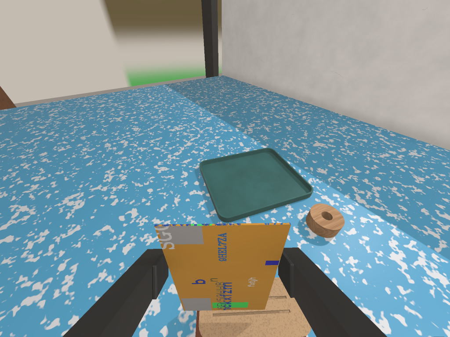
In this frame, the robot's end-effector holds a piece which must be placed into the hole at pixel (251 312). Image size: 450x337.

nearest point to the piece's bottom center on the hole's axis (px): [252, 309]
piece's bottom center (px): [224, 309]
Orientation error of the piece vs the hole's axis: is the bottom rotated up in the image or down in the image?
down
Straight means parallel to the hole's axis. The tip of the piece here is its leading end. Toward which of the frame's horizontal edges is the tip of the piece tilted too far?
Toward the bottom edge
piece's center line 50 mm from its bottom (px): [223, 271]
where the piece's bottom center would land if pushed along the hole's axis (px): [224, 312]
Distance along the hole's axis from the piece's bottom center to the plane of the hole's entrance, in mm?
Hard to tell from nearly end-on: roughly 1 to 18 mm. A look from the side would settle it.
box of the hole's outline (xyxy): [214, 309, 288, 316]
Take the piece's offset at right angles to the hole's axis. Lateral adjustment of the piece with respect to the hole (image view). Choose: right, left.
Right
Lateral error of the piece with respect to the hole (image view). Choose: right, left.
Left
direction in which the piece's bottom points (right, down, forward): [0.01, 0.83, 0.55]
